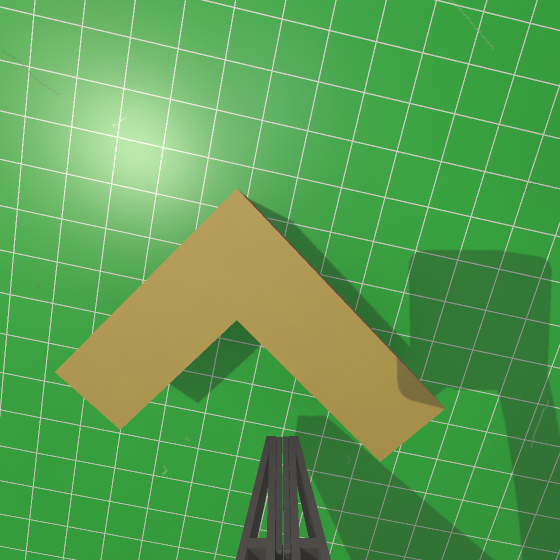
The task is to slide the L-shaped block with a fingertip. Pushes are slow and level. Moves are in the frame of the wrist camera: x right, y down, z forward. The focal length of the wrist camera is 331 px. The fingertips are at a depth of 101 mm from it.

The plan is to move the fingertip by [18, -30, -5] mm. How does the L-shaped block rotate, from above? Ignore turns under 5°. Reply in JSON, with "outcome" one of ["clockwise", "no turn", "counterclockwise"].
{"outcome": "counterclockwise"}
